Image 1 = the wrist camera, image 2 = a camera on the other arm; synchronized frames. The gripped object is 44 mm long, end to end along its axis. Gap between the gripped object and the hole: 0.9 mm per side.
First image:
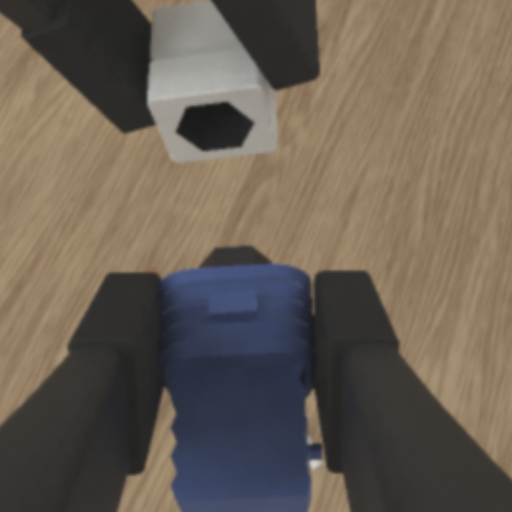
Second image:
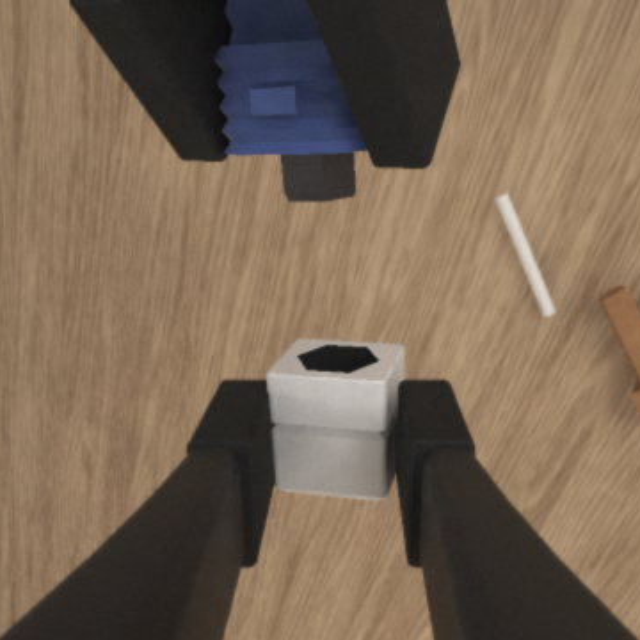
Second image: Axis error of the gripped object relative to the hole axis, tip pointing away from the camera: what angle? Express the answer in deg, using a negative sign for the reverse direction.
-1
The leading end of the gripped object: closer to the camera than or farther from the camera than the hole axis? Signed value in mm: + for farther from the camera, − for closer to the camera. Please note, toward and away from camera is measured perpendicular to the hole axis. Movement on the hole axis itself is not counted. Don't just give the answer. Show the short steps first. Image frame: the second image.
The second image: tip at x=319, y=196, hole at x=337, y=358
The first image: tip at x=235, y=262, hole at x=214, y=127
Let g be the gap along the axis, d the offset away from the second image's camera, and s the offset to the right in the second image
s ≈ -2.1 mm
In the second image it looks 27.1 mm out along the axis: 0.94 g + 0.35 d = 27.1
In the first image it looks 4.0 mm across the axis (right is positive): 0.48 d - 0.88 s = 4.0
Solving: g = 27.2 mm, d = 4.5 mm
Final answer: +4.5
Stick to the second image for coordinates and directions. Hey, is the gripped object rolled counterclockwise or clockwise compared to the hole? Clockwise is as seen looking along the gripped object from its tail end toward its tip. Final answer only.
Clockwise
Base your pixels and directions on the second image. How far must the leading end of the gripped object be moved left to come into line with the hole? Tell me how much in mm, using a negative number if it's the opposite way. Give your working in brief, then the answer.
Tip at x=319, y=196, hole at x=337, y=358
Gap along the axis ≈ 27.2 mm
Pushed straight in, it lands at x=325, y=349
Its miss has a component of 11.5 px left
Scale that way ≈ 5.56 px/mm
Offset = 11.5 / 5.56 = 2.1 mm
Final answer: -2.1
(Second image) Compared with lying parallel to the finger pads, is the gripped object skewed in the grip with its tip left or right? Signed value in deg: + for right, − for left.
+2
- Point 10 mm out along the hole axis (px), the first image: x=213, y=171
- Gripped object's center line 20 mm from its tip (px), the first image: x=239, y=366
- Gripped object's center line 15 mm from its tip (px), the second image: x=312, y=99
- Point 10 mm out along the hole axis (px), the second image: x=335, y=303
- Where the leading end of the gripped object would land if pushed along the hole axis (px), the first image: x=235, y=138
